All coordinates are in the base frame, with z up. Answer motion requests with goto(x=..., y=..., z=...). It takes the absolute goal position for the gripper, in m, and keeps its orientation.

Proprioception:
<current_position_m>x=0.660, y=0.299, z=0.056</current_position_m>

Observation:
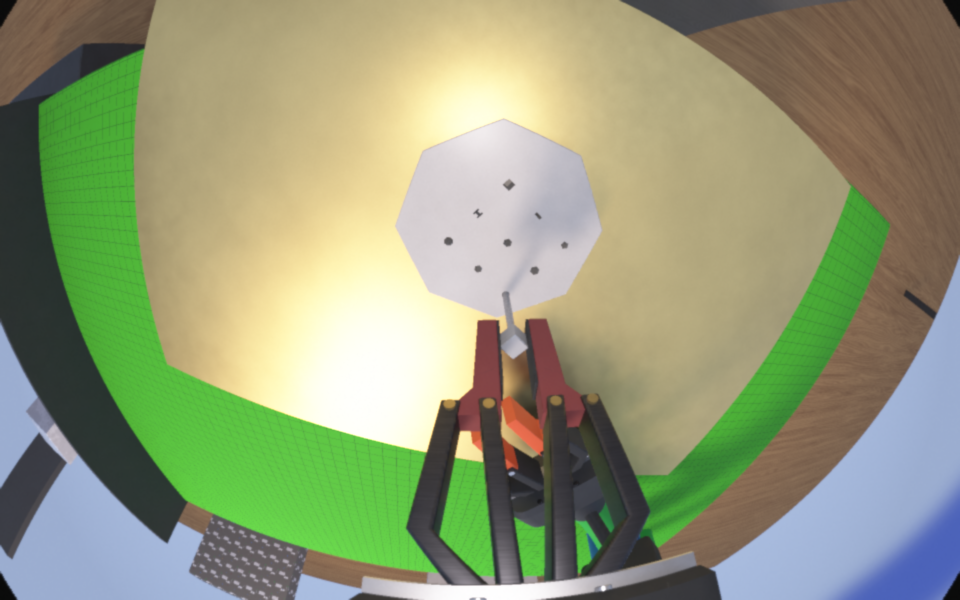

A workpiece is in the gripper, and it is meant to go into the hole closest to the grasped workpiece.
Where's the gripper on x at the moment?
0.660 m
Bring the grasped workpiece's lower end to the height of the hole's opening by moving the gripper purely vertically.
goto(x=0.660, y=0.299, z=0.056)
